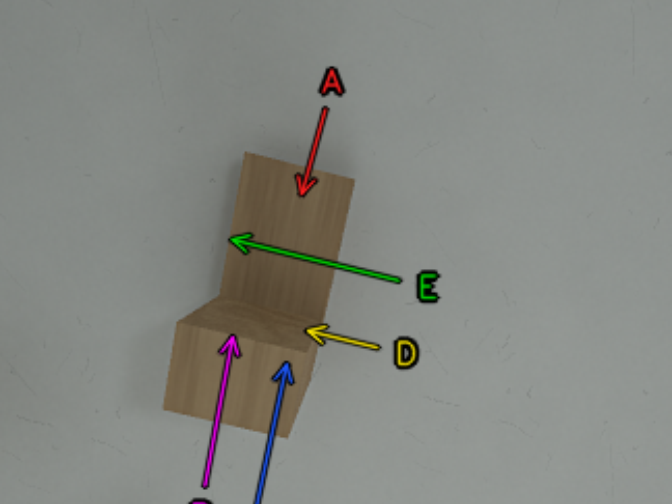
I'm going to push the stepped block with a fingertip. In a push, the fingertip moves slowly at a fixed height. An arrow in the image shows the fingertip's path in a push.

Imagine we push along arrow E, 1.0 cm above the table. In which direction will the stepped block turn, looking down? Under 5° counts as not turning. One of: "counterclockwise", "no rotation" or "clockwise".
counterclockwise

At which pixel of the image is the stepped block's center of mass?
(265, 317)

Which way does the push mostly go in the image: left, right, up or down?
left

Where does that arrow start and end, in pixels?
From (399, 280) to (232, 239)
